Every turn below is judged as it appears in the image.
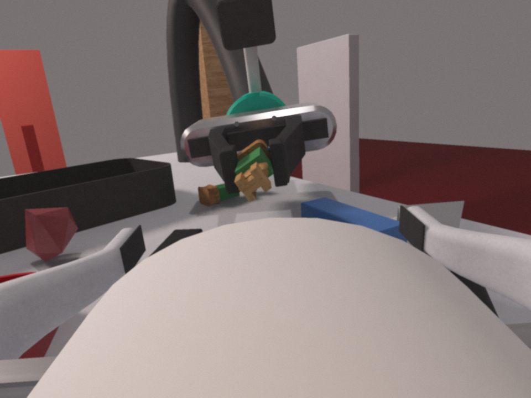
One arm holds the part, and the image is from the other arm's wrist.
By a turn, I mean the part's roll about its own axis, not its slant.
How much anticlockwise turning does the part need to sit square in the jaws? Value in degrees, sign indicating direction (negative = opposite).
-26

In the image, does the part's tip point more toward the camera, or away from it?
toward
